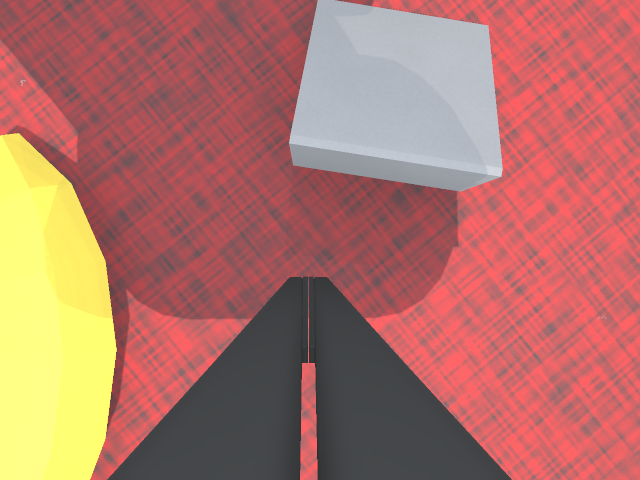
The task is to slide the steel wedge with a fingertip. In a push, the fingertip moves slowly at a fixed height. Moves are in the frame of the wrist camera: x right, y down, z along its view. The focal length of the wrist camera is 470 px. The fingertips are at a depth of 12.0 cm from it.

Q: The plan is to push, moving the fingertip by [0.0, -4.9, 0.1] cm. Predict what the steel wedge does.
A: It slides, and turns clockwise by about 30° (seen from above).

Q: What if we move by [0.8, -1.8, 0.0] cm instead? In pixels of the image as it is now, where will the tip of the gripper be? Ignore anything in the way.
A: [339, 213]

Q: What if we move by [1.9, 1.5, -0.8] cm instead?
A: [388, 347]

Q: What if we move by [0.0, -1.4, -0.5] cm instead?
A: [307, 228]
